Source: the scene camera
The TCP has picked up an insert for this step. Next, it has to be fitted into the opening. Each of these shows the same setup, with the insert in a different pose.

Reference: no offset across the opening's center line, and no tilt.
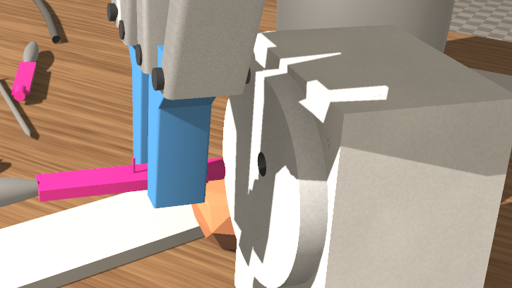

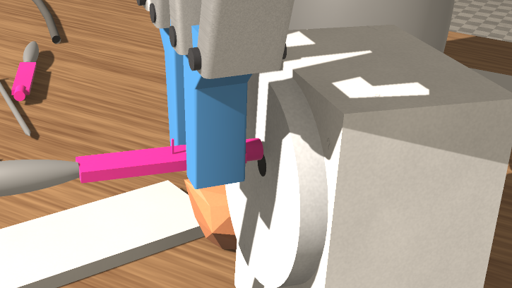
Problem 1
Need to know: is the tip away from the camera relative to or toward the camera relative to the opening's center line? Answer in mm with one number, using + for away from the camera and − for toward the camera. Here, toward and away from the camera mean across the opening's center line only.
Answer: -3
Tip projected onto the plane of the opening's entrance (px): [264, 148]

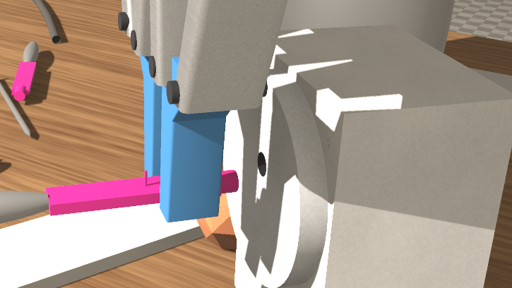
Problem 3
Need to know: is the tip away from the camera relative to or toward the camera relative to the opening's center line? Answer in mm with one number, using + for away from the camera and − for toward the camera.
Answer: -4
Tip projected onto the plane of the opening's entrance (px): [269, 177]

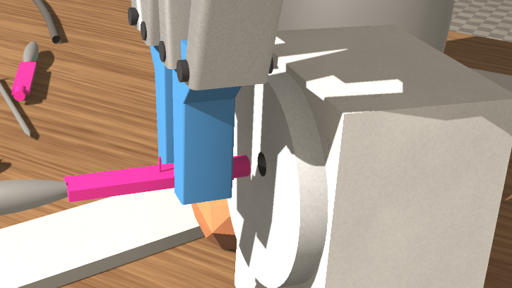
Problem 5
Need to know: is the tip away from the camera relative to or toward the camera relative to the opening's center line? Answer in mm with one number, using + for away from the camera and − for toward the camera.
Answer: 0
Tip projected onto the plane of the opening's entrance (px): [261, 163]

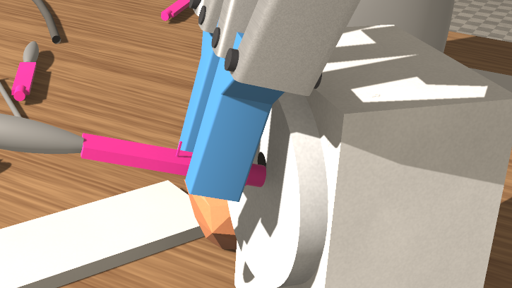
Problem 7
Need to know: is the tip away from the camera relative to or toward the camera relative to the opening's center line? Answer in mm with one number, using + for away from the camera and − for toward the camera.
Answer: -4
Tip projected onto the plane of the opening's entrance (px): [268, 175]

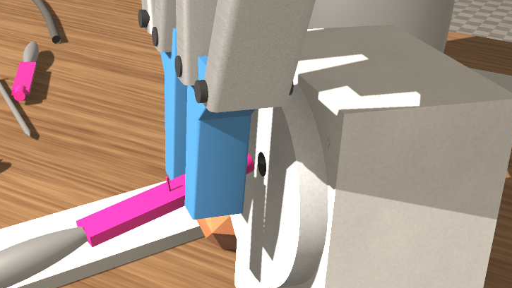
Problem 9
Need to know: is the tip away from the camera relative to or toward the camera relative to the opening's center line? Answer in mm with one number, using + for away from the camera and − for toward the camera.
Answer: -1
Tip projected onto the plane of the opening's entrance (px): [262, 160]

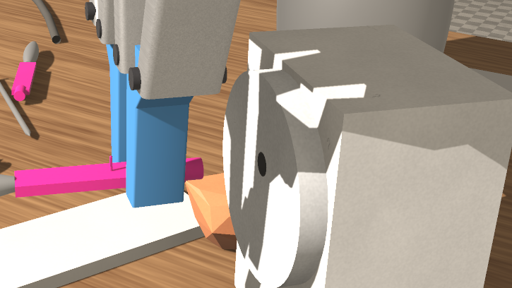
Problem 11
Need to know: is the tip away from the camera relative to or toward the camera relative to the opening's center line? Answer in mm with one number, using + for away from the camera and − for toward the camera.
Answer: 1
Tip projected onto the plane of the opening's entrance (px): [259, 162]

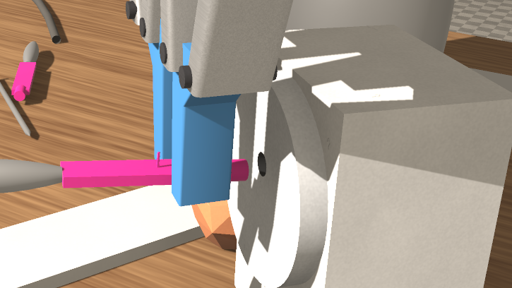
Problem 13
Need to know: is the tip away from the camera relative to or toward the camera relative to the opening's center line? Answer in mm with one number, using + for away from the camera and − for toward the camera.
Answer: -2
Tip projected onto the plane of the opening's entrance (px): [264, 167]
